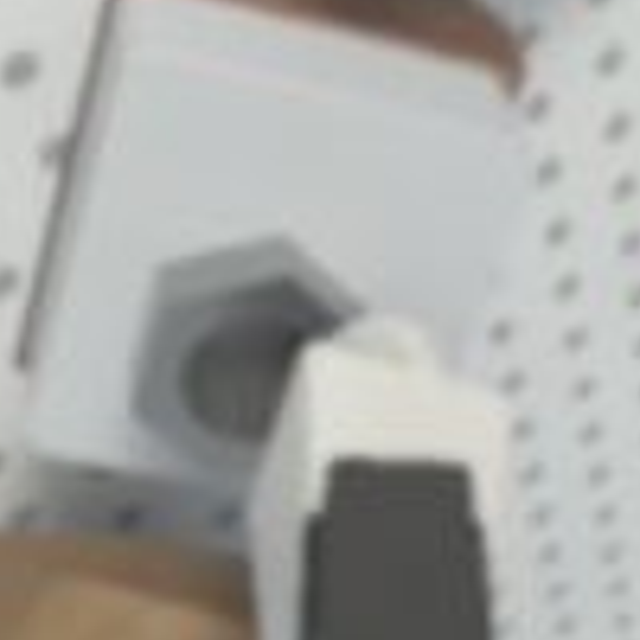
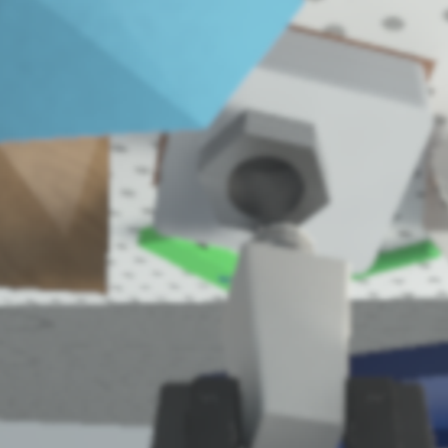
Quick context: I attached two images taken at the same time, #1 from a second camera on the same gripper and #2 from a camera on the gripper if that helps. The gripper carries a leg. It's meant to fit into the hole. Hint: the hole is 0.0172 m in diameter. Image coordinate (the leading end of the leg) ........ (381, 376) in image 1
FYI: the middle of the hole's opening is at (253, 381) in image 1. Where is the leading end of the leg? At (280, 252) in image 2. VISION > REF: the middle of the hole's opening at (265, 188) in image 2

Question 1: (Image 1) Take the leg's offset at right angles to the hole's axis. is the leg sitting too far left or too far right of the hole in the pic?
too far right

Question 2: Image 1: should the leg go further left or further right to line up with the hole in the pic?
further left

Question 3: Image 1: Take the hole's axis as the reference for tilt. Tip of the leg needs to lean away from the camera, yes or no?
No

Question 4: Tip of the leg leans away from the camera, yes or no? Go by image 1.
Yes

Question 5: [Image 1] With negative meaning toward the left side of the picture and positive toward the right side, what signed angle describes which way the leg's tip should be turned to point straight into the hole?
-8°
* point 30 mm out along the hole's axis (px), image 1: (277, 542)
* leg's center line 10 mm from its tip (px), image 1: (380, 423)
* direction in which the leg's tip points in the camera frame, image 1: [0.01, -0.57, 0.82]
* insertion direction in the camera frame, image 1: [-0.13, -0.61, 0.78]
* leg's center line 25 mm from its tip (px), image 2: (285, 318)
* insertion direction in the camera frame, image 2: [0.00, -0.71, 0.70]
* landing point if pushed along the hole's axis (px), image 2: (280, 239)
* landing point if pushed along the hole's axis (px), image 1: (376, 354)

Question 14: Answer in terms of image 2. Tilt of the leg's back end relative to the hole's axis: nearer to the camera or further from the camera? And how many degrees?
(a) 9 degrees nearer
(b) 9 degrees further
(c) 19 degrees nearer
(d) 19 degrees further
a

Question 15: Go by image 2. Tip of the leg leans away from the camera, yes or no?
Yes

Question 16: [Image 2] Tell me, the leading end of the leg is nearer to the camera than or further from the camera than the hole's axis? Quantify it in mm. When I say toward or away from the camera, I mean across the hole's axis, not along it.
14 mm further

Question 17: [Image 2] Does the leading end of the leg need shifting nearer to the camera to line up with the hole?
yes

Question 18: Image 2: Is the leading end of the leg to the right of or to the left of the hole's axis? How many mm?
4 mm right

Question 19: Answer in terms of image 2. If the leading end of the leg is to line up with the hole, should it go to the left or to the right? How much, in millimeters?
4 mm left
